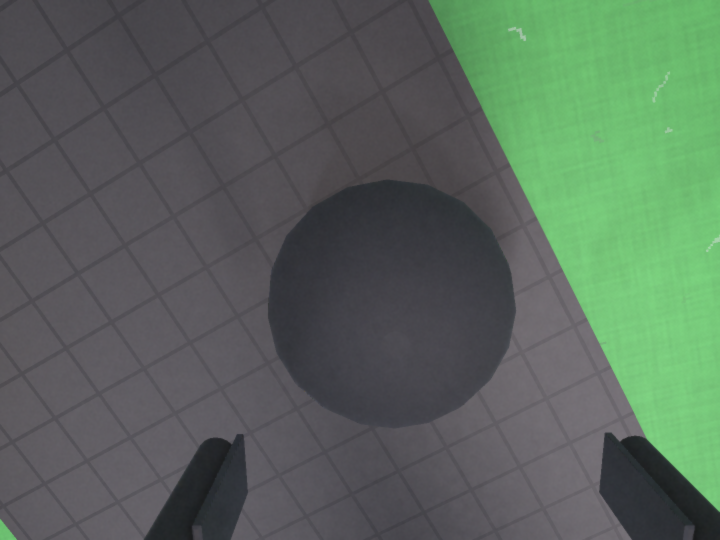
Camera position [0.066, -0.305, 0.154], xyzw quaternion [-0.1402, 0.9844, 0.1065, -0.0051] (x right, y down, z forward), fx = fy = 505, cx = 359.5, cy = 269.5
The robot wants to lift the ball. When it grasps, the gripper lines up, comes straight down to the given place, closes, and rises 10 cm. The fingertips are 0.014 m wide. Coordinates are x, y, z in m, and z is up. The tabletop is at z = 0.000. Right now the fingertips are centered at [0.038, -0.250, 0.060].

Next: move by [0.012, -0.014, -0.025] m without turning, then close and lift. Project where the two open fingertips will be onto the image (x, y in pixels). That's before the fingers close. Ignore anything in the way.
[237, 344] and [531, 341]

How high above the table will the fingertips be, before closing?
0.035 m

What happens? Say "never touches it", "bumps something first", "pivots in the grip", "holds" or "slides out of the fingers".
holds

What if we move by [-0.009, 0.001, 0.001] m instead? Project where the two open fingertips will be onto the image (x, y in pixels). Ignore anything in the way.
[287, 482] and [643, 481]
